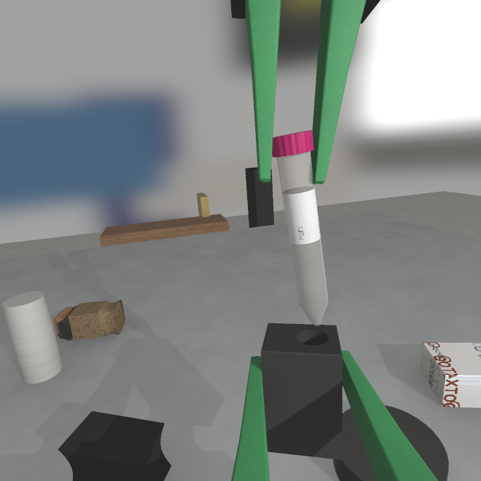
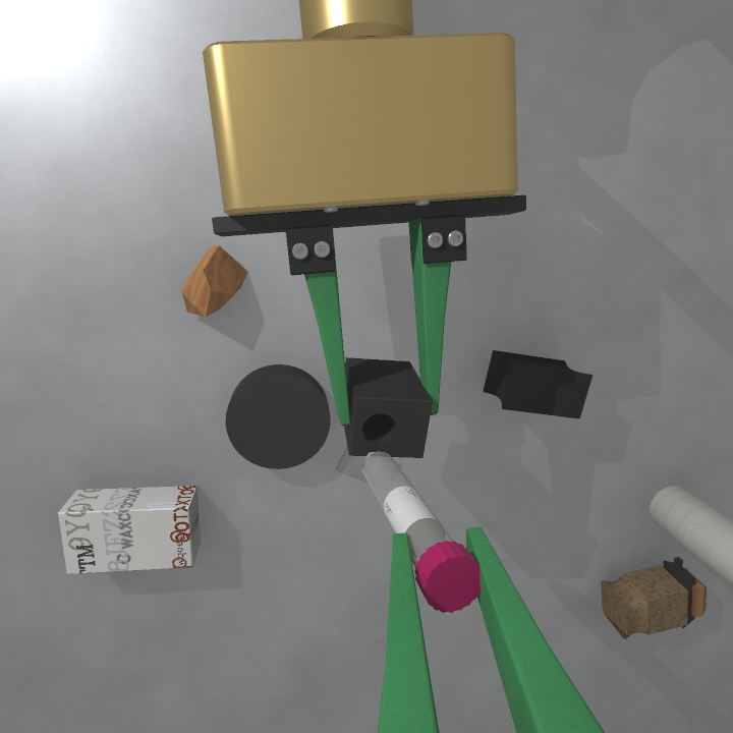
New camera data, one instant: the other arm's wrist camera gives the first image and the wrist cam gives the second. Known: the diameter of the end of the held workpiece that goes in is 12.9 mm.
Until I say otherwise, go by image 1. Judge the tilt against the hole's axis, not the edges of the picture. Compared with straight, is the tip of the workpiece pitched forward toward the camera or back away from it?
The tip is pitched back away from the camera.
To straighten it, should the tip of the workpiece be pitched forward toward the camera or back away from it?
The tip should be pitched forward toward the camera.
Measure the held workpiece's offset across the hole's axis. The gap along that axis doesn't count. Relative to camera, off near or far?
Far
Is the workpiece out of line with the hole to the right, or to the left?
right
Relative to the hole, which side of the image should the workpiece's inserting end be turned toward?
Left
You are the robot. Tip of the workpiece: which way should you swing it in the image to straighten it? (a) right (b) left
b
